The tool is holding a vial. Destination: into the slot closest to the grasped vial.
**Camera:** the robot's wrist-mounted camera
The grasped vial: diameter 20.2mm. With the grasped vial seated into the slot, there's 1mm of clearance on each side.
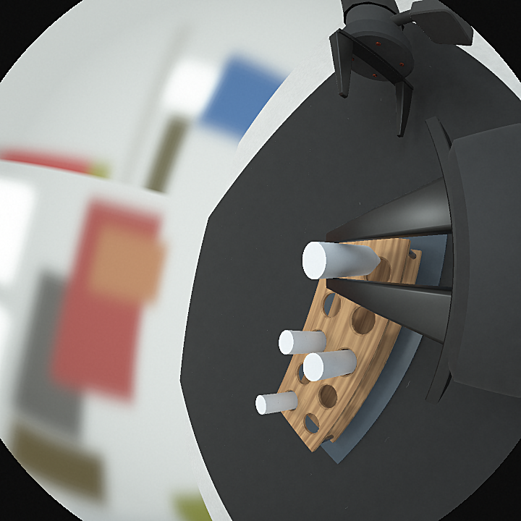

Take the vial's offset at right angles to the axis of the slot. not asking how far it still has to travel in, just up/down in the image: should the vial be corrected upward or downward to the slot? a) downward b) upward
a
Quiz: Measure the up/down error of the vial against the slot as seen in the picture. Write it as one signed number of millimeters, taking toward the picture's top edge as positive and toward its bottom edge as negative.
+8.6 mm
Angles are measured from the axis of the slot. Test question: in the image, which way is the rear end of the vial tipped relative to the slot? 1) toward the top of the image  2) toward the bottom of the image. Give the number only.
2
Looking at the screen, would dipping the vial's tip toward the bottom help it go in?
Yes
